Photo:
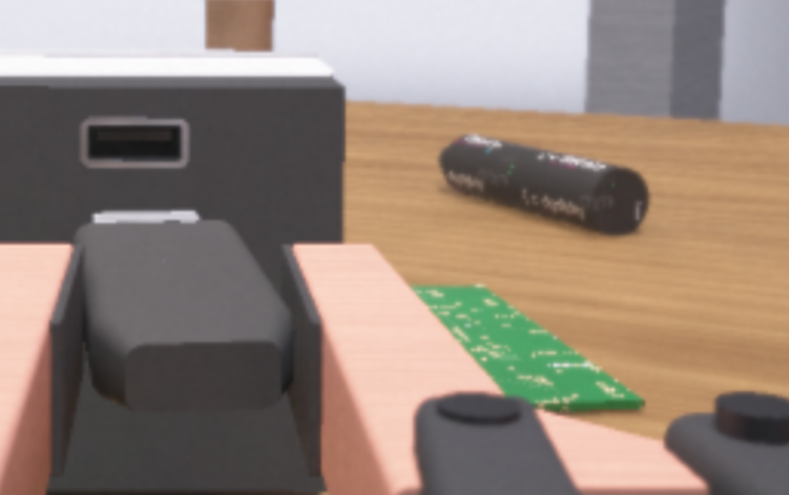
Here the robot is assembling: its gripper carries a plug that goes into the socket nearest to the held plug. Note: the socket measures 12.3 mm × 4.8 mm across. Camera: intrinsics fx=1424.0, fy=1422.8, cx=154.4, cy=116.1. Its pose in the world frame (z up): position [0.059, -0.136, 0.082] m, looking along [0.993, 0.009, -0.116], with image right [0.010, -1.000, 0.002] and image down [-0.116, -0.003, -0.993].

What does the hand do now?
Swing the plug's tail end 6 degrees left and 2 degrees up in the image, pivoting on its tip. Shift the plug 1.6 mm left and 7.3 mm up in the image. Then slide it straight in.

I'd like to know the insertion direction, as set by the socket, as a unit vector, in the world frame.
[1.00, 0.00, 0.00]

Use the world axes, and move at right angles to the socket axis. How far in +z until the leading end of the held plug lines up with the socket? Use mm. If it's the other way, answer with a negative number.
7.3

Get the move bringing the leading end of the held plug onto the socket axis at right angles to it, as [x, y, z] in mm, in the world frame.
[0.0, 1.7, 7.3]

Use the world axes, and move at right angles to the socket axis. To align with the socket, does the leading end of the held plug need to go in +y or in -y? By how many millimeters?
+y, 1.7 mm

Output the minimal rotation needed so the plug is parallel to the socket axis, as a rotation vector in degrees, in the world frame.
[0, 2, -6]
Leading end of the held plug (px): (144, 230)
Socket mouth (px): (134, 143)
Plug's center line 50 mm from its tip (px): (203, 375)
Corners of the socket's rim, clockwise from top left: (87, 124), (181, 125), (181, 161), (87, 161)
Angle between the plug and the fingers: 7 degrees
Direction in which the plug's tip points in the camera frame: [-0.10, -0.16, 0.98]

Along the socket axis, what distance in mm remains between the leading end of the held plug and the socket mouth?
Can't tell exactly from nearly end-on: probably 9 to 28 mm. A look from the side would settle it.
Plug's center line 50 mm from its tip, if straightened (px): (134, 350)
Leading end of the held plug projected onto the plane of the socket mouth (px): (147, 198)
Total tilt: 7 degrees
